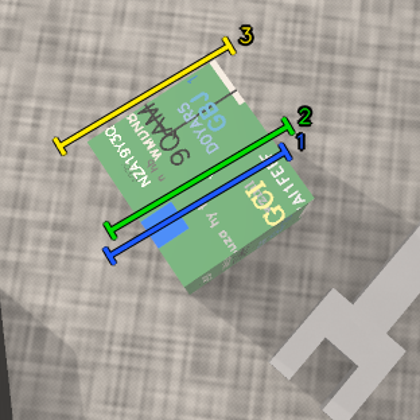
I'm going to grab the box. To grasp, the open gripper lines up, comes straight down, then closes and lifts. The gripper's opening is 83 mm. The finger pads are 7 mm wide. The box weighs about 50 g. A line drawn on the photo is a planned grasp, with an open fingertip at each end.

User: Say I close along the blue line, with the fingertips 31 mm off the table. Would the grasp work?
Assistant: Yes.
